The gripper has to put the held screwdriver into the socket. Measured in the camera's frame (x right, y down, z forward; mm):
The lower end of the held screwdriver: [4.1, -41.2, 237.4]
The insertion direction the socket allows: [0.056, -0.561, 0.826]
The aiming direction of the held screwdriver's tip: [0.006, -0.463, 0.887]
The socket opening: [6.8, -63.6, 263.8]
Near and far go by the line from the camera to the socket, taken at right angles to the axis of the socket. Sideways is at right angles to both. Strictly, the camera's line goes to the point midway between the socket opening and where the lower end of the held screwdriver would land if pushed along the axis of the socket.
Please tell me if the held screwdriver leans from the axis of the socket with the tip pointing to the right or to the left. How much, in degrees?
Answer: left, 2 degrees
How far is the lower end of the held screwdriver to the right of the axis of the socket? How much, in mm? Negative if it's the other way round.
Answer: -0.5
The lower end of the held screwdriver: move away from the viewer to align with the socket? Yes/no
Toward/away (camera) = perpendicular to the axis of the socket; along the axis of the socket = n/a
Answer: no
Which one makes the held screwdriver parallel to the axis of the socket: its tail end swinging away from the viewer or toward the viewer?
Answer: away
